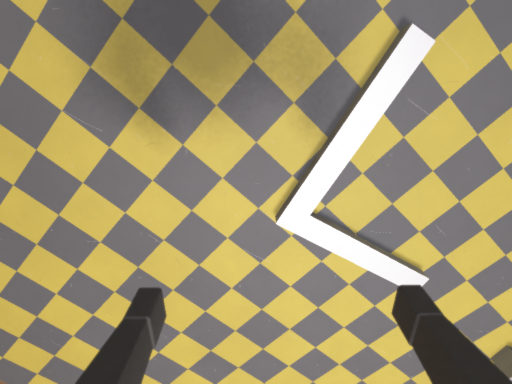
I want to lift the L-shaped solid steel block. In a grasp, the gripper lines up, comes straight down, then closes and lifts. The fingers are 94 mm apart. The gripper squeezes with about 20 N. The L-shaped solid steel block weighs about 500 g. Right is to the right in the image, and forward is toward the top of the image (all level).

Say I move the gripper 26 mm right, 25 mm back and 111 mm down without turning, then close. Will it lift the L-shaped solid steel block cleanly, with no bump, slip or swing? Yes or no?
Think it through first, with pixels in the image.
Open fingertips: (240, 222) and (357, 221)
Their height above the table: 8 mm
Way in: clear.
The fingers overlap it by 4 mm from their tips.
Width at the pads: 46 mm
Once gripped, the pads press on it about 20° from head-on.
Weight: about 500 g
Center of mass: (352, 195), 44 mm horizontally from the middle of where it's gripped
The pads can hold that.
Answer: Yes

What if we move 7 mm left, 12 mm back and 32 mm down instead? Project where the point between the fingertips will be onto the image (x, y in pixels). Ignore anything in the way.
(261, 274)

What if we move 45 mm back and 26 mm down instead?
(272, 328)

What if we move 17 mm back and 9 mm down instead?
(276, 315)

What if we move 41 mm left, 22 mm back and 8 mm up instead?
(180, 356)

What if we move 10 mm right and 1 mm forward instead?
(305, 299)

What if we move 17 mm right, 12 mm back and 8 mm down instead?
(315, 307)

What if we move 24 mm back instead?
(277, 343)
